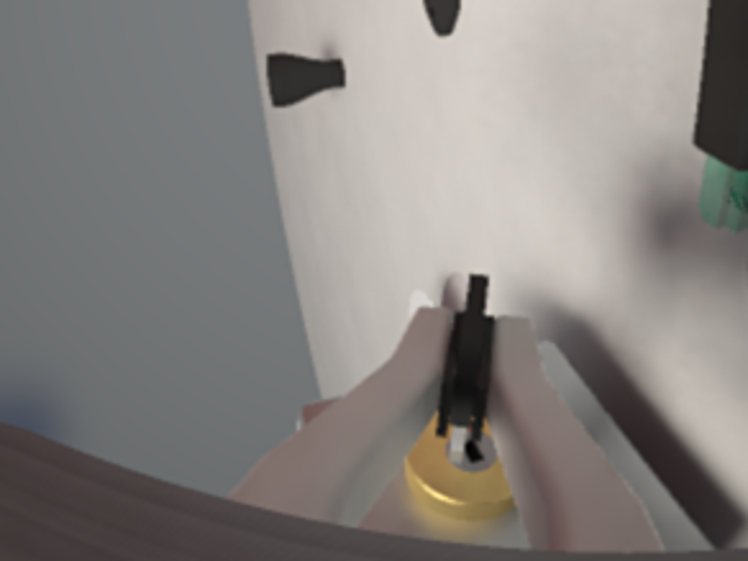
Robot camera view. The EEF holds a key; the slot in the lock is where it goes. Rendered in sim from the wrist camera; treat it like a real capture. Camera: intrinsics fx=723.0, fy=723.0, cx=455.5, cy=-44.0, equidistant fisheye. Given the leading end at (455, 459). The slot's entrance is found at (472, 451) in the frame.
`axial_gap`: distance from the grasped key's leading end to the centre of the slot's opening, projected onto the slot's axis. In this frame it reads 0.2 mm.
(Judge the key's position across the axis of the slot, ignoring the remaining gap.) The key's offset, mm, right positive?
-3.4 mm
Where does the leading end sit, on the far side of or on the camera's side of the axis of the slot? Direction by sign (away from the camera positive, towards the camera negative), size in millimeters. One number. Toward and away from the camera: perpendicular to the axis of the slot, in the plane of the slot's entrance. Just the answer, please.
-3.1
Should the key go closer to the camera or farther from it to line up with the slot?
Farther
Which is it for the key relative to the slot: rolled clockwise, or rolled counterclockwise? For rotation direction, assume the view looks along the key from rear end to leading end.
clockwise
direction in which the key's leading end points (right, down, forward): [-0.07, 0.94, 0.33]
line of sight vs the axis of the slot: 32 degrees
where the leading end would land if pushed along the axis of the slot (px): (455, 459)
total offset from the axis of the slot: 4.6 mm
